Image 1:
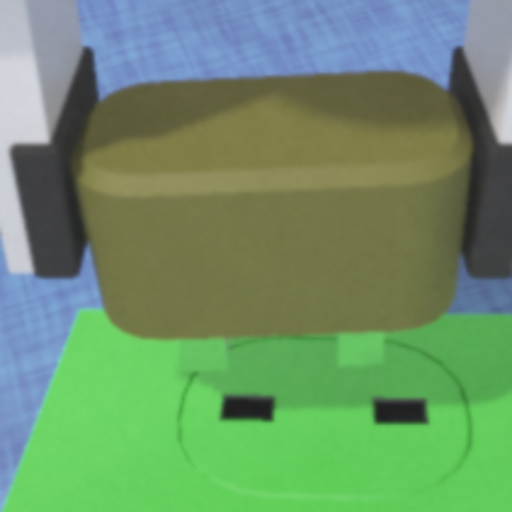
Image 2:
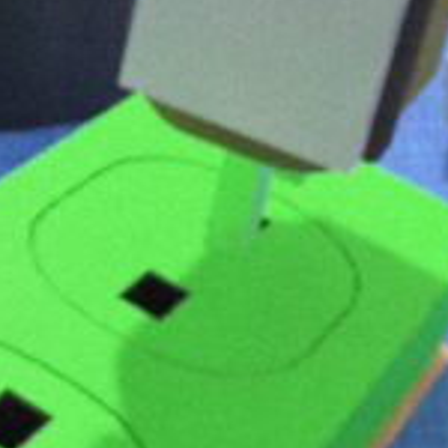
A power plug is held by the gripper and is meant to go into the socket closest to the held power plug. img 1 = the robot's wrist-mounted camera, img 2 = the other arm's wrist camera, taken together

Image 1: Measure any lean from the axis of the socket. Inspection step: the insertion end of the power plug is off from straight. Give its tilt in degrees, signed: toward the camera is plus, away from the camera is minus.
-6°
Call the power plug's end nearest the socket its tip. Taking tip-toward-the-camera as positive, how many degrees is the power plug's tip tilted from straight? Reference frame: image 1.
-6 degrees
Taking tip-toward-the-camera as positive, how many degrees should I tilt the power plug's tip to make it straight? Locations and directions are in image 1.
6 degrees
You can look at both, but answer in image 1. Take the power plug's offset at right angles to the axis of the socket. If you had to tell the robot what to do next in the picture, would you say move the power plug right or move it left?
I'd say move it right.
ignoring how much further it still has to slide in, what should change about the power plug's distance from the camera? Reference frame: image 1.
make it closer
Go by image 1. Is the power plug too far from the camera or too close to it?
Too far from the camera, by 4 mm.
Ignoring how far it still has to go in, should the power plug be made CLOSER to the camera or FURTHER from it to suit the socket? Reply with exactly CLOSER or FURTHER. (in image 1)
CLOSER
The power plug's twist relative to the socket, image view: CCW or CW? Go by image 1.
CCW
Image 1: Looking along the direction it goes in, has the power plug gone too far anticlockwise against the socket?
Yes
